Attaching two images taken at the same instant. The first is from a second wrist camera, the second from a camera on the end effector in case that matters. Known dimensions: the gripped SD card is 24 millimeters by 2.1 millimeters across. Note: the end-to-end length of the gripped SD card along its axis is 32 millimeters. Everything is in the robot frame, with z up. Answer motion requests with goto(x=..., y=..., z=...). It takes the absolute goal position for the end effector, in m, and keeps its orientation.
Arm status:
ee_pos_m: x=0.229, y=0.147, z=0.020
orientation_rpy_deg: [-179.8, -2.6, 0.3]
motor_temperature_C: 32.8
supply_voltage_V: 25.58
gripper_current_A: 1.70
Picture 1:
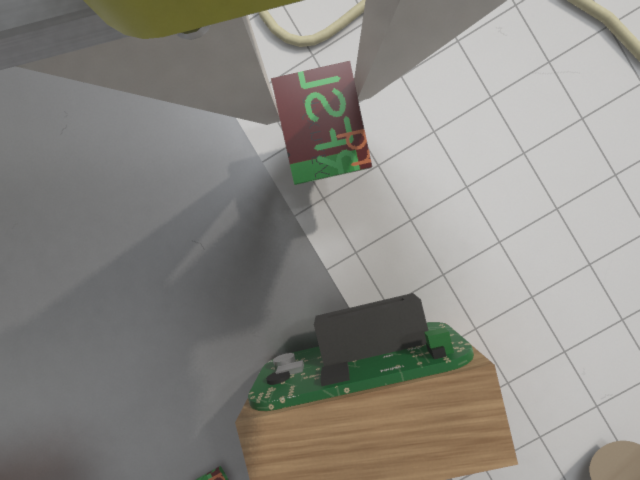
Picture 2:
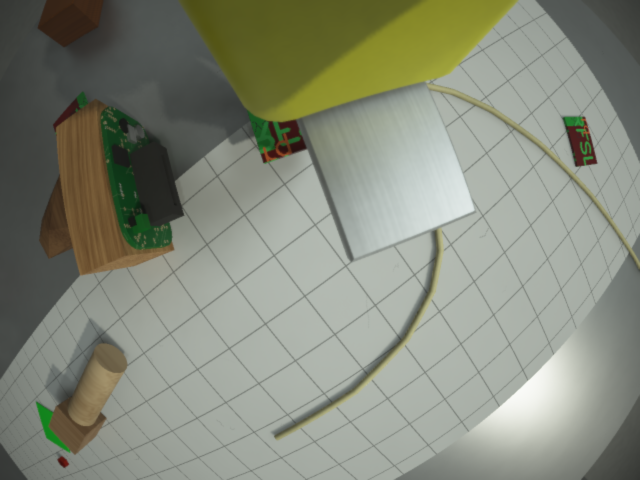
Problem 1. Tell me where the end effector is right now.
x=0.229, y=0.147, z=0.020
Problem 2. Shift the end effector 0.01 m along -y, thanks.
goto(x=0.229, y=0.137, z=0.020)
